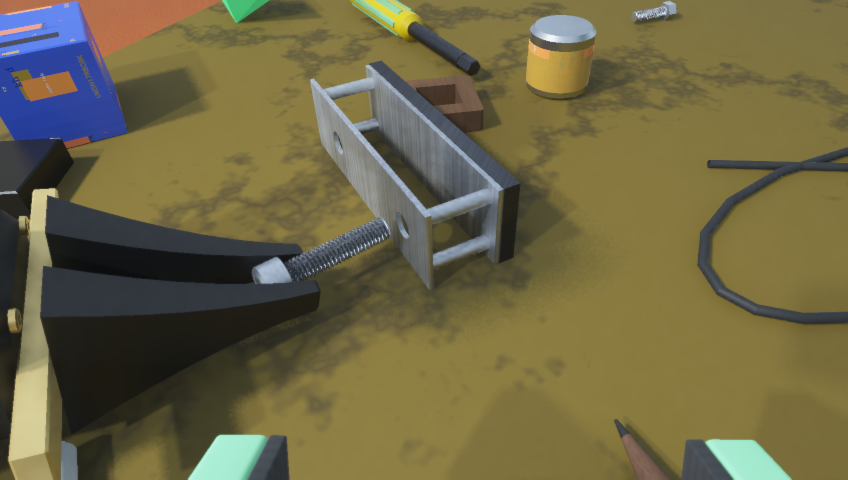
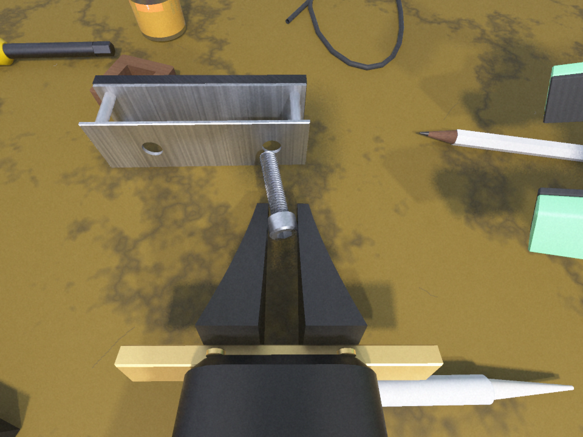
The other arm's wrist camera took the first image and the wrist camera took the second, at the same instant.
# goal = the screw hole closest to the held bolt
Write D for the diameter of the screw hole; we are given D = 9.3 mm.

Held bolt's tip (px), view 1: (384, 227)
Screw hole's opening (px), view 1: (402, 225)
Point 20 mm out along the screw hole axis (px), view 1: (344, 246)
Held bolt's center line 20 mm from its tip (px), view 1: (329, 254)
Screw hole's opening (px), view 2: (271, 147)
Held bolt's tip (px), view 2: (267, 156)
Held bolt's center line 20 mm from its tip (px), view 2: (274, 190)
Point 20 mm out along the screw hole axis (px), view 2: (272, 180)
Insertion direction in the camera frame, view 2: [-0.05, -0.88, 0.47]
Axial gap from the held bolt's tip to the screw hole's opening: 5.4 mm
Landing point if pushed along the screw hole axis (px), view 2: (267, 147)
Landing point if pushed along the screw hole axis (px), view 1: (399, 222)
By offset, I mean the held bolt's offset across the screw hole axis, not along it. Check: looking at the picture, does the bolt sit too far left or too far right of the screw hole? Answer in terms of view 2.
Too far left
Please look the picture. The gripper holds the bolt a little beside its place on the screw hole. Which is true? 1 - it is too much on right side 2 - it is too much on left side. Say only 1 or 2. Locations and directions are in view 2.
2
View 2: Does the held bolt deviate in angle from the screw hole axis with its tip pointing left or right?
Left
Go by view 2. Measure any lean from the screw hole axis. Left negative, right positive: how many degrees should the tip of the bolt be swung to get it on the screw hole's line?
9°
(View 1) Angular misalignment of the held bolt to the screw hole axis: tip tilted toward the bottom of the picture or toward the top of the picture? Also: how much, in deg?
6 degrees up
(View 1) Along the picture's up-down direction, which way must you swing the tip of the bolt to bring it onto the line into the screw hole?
Downward
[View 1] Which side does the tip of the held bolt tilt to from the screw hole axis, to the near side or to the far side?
Far side
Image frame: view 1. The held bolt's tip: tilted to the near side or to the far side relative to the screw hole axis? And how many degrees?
7 degrees to the far side
